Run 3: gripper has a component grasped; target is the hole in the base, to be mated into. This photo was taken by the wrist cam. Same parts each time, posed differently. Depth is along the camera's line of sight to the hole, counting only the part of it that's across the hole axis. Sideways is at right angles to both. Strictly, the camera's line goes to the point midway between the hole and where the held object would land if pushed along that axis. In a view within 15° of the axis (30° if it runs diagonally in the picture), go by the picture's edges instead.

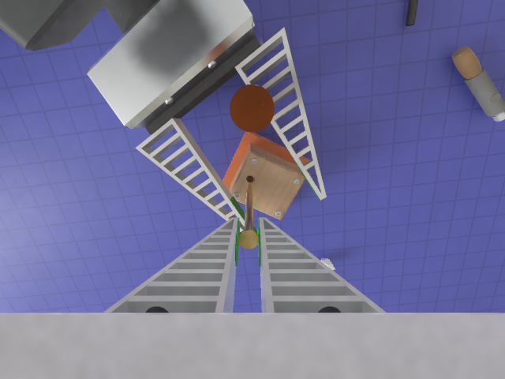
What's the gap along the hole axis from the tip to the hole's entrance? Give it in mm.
10.2 mm

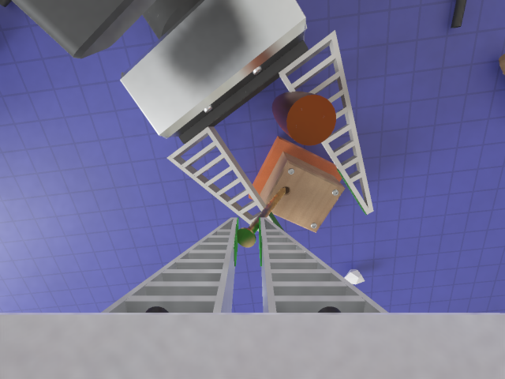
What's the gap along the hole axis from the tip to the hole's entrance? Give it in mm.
1.2 mm

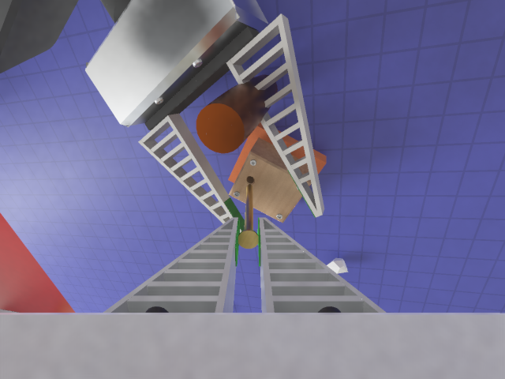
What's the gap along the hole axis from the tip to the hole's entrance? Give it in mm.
0.2 mm

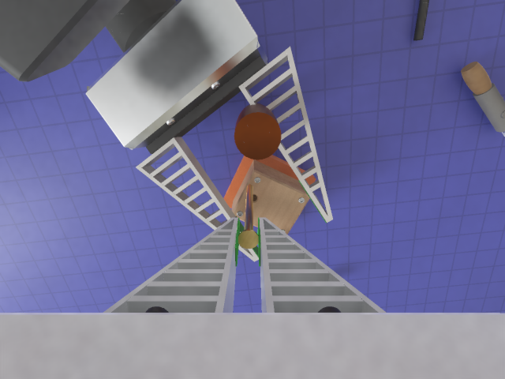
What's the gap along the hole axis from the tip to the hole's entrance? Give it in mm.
0.2 mm

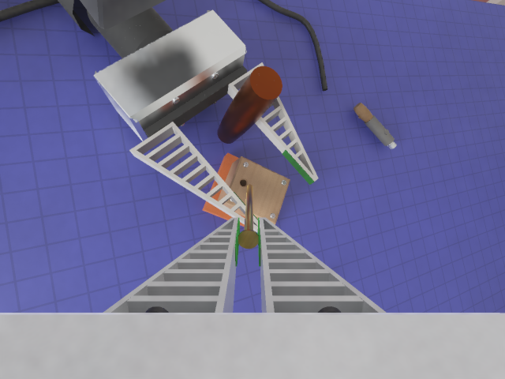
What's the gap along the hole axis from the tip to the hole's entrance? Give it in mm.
19.4 mm

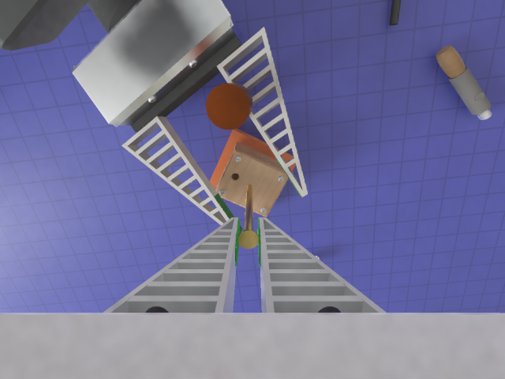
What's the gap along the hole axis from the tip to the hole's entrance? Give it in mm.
13.6 mm

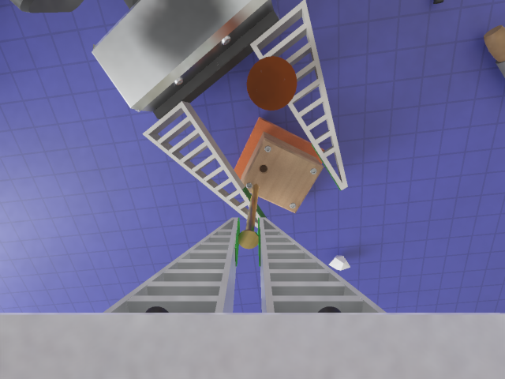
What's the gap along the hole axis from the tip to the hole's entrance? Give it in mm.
1.5 mm

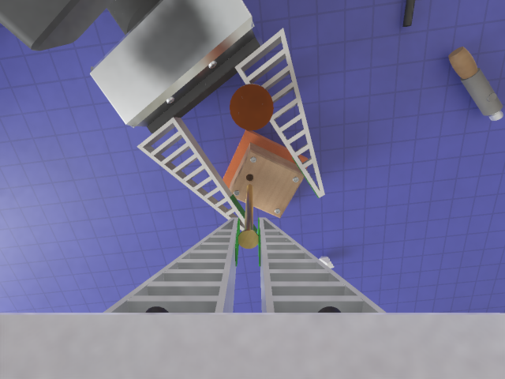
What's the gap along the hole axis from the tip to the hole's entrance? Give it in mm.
13.2 mm
